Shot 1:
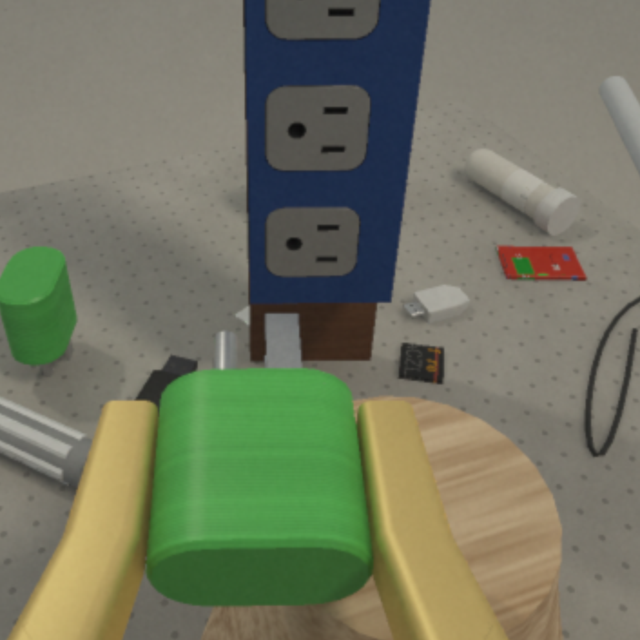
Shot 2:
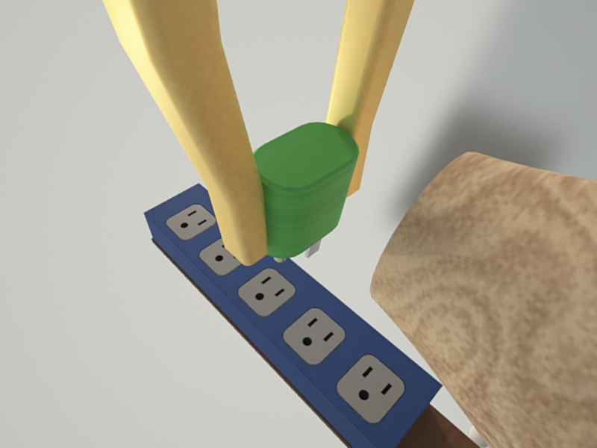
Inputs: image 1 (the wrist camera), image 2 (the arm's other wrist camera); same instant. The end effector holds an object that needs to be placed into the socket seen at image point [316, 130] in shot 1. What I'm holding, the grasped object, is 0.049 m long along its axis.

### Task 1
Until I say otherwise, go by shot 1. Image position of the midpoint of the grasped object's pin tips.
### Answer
(255, 336)
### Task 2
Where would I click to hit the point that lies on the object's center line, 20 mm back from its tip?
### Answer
(256, 419)
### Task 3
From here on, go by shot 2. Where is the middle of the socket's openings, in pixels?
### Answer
(314, 334)
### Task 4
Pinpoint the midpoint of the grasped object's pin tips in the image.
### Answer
(291, 250)
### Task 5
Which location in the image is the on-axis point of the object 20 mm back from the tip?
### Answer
(296, 216)
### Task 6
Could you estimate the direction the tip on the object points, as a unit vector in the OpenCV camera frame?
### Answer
[-0.10, 0.63, 0.77]
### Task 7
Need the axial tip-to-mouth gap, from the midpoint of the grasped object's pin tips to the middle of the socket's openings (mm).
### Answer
90.2
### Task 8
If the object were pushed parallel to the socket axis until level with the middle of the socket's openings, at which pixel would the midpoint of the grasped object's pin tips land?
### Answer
(289, 353)
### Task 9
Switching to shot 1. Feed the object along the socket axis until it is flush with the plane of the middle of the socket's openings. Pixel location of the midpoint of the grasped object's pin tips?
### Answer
(255, 125)
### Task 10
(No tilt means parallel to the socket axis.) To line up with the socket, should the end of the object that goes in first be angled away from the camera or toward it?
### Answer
away
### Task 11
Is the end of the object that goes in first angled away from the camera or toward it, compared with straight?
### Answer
toward
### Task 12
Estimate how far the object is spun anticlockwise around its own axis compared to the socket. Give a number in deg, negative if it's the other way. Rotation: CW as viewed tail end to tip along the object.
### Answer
-0.4
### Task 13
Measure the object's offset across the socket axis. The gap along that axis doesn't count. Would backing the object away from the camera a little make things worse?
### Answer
No
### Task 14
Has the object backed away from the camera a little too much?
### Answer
No
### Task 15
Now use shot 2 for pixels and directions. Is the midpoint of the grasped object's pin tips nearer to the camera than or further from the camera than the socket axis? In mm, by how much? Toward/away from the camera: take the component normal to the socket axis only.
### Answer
12.4 mm nearer
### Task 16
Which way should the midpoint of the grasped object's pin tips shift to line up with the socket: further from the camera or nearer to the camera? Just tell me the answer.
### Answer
further
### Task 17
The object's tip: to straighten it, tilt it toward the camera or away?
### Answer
Toward, by 3.4°.
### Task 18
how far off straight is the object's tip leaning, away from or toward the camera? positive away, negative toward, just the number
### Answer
+3.4°
